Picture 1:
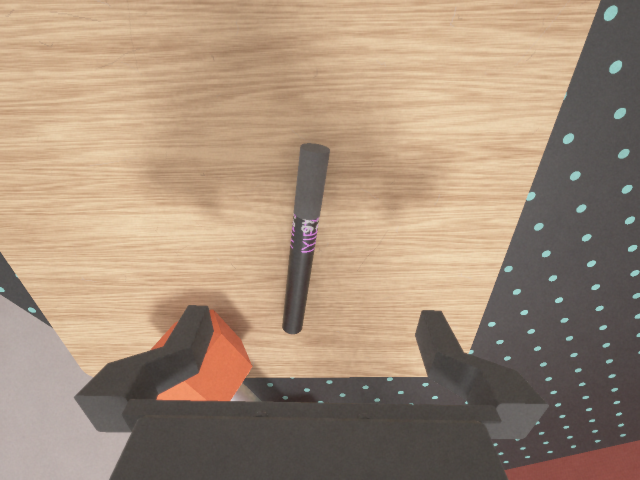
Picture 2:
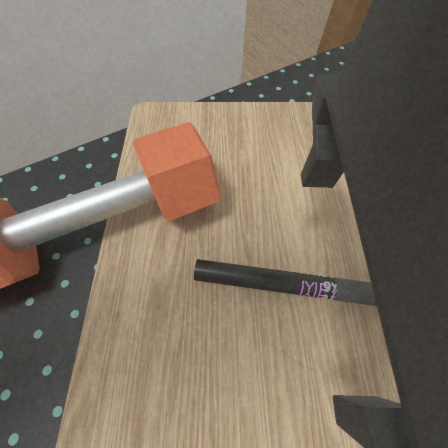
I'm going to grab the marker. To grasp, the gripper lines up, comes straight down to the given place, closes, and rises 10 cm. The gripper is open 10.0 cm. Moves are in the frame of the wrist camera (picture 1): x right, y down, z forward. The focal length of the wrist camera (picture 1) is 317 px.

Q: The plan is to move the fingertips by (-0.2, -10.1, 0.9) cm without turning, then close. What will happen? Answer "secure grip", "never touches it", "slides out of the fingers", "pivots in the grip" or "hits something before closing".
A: never touches it
